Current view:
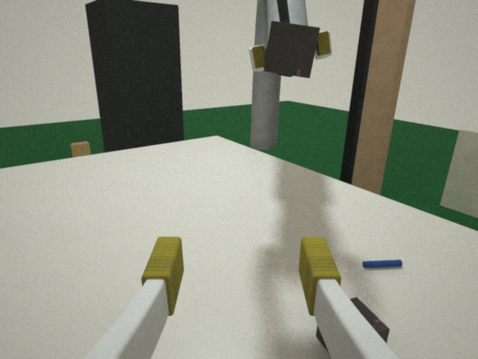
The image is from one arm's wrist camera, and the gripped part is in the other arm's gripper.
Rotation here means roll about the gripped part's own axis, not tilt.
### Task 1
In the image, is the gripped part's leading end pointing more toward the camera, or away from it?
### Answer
toward
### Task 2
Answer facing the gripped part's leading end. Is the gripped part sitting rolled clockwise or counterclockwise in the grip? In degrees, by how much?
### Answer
clockwise, 19.3°
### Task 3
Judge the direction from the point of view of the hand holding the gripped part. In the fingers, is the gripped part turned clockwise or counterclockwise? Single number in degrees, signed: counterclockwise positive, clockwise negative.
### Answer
19.3
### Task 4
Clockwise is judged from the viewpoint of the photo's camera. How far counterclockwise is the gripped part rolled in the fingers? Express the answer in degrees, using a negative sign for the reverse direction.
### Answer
-19.3
